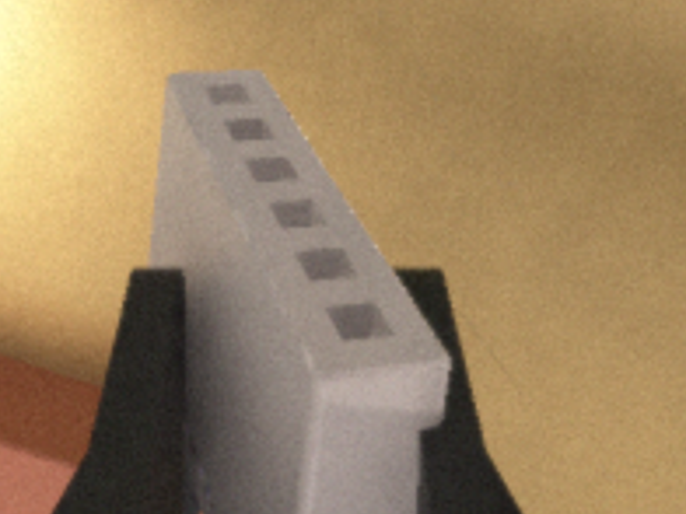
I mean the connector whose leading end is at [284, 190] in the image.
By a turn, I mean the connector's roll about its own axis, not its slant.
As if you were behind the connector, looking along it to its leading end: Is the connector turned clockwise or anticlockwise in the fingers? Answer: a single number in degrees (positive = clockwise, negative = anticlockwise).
18
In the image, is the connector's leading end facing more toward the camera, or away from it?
Toward
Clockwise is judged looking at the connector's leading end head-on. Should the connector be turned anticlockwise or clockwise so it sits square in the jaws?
Clockwise
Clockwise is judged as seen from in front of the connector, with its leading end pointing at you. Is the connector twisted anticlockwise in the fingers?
Yes
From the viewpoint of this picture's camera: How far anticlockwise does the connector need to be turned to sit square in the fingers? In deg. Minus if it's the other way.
-18
